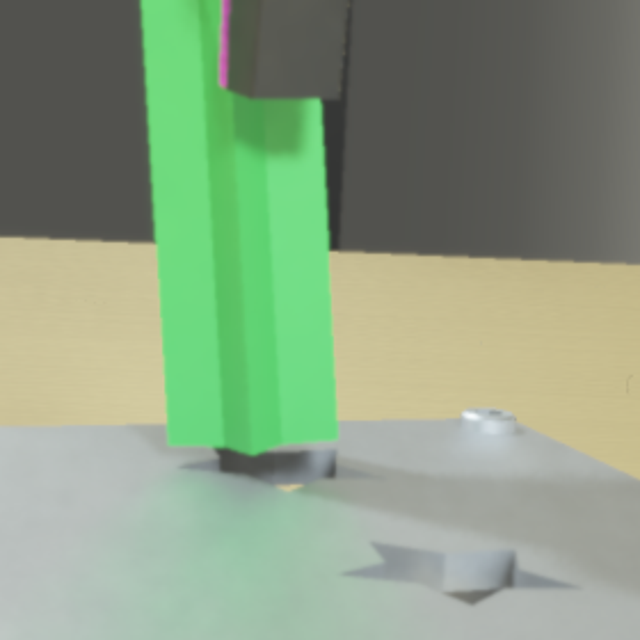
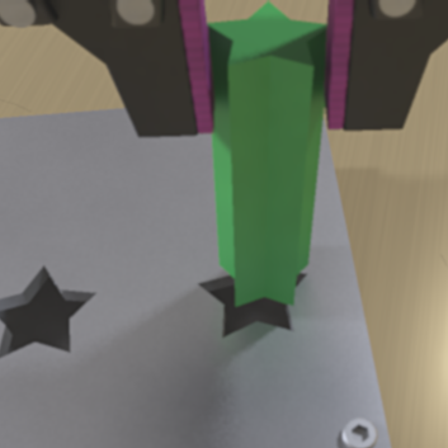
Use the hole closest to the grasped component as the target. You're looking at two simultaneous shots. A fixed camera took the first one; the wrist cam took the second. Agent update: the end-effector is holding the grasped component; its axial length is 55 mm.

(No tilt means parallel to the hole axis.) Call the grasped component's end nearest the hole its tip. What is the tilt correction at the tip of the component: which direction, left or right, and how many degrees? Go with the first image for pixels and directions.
Left, 6°

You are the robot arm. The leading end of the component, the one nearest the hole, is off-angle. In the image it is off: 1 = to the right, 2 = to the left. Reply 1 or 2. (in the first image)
1

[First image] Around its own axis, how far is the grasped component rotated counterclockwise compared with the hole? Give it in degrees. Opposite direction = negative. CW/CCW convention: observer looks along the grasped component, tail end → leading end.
-4

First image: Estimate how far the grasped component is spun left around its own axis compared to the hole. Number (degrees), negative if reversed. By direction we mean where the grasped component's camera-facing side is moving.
4

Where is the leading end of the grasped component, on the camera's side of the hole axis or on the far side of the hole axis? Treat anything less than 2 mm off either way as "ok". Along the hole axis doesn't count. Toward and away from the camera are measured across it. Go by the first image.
ok

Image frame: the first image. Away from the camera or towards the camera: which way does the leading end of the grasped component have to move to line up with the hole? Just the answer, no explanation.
Towards

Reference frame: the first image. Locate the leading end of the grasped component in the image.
[253, 437]

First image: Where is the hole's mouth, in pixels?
[279, 465]

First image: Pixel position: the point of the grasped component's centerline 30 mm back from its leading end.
[238, 181]

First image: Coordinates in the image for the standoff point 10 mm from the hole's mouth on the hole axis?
[283, 380]

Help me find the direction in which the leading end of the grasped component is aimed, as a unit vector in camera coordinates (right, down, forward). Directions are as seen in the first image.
[0.07, 0.99, 0.09]

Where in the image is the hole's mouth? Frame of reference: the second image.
[254, 293]

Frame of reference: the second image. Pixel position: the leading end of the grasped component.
[264, 276]

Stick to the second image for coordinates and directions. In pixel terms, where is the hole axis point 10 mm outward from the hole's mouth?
[252, 266]

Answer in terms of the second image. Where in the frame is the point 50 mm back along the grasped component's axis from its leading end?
[269, 66]

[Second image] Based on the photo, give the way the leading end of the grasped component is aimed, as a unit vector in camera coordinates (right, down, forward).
[-0.03, 0.63, 0.78]

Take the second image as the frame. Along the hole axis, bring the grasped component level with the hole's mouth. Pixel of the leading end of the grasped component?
[264, 283]

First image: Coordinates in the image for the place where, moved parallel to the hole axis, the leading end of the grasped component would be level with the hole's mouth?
[252, 461]

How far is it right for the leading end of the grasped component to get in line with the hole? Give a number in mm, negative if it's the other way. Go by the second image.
-2.4

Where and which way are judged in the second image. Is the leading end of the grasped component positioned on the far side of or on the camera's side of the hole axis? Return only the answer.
Far side
